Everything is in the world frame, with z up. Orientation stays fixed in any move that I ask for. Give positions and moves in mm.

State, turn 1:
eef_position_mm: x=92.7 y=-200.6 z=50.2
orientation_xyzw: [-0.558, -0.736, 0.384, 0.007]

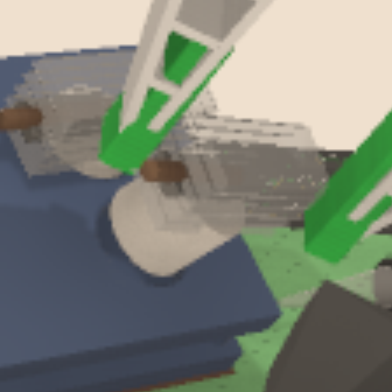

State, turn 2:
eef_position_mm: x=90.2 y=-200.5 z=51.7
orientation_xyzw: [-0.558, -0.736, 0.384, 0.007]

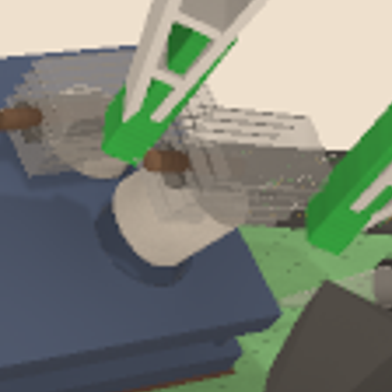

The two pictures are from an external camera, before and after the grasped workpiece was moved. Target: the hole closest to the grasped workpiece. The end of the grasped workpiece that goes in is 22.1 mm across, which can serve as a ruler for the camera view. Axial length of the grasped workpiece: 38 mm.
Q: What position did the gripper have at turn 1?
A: x=92.7 y=-200.6 z=50.2
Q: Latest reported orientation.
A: [-0.558, -0.736, 0.384, 0.007]
